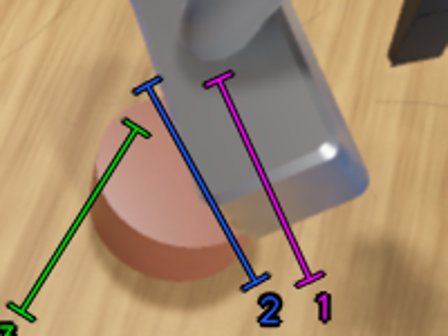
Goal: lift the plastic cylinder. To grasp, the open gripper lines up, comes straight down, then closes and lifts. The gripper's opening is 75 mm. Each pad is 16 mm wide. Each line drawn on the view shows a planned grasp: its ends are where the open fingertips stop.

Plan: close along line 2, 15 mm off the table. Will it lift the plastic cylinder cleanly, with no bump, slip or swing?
Yes.
